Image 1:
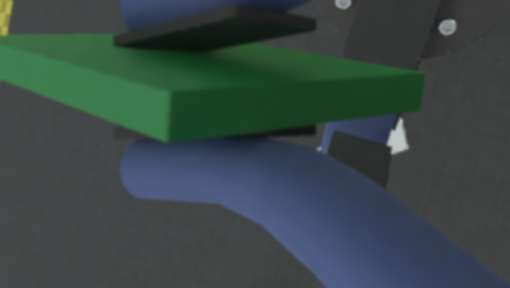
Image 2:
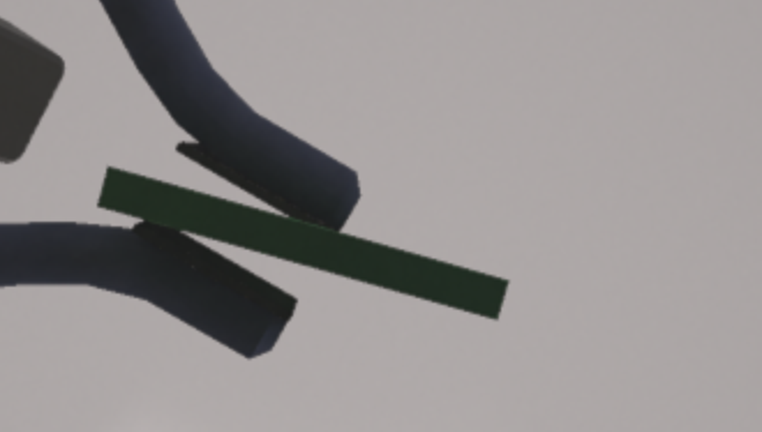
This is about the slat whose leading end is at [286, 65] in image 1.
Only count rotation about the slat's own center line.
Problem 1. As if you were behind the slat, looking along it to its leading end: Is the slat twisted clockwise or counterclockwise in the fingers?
clockwise

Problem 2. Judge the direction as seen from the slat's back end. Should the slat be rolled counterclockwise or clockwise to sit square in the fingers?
counterclockwise

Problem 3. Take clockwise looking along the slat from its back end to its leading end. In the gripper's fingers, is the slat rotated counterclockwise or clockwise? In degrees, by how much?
clockwise, 14°

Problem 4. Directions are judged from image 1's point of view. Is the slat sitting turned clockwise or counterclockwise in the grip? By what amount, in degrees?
clockwise, 14°
